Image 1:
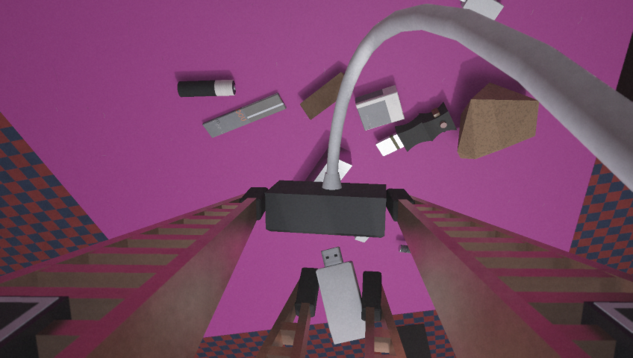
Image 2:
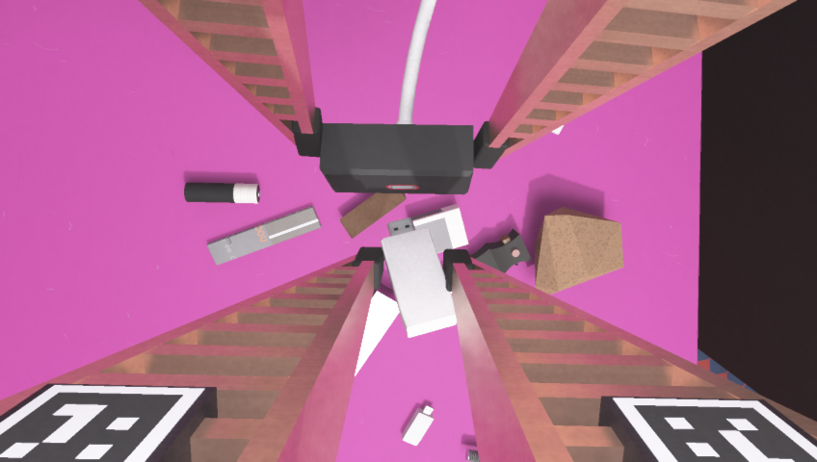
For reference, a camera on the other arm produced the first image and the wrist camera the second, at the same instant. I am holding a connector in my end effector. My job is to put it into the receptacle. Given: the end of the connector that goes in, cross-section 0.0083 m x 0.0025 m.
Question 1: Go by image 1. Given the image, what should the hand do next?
Swing the connector's tail end 14 degrees to the left and 23 degrees further from the camera, pivoting on its tip. Shift the connector 0.6 mm to the right and 1.2 mm nearer to the camera. Then push it straight in.
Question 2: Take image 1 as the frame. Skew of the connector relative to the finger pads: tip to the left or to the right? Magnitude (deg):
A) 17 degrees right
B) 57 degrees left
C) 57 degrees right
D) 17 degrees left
D
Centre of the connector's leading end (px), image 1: (330, 248)
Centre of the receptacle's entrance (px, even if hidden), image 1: (331, 224)
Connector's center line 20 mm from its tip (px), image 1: (341, 296)
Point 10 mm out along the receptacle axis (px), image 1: (331, 247)
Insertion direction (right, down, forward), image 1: [0.01, -0.98, -0.21]
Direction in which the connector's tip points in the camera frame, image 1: [-0.24, -0.95, 0.18]
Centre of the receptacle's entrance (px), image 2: (402, 187)
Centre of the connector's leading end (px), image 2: (399, 221)
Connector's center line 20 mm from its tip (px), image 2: (416, 274)
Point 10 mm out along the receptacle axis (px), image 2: (401, 217)
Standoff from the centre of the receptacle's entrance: 11.1 mm
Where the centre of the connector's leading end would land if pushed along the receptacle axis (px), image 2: (400, 188)
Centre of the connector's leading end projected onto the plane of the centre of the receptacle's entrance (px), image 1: (330, 223)
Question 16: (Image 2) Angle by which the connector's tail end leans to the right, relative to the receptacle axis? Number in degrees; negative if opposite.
16
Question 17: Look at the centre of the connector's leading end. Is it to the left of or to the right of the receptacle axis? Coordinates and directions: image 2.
Left
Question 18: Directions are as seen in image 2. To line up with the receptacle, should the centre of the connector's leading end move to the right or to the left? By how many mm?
0.6 mm right
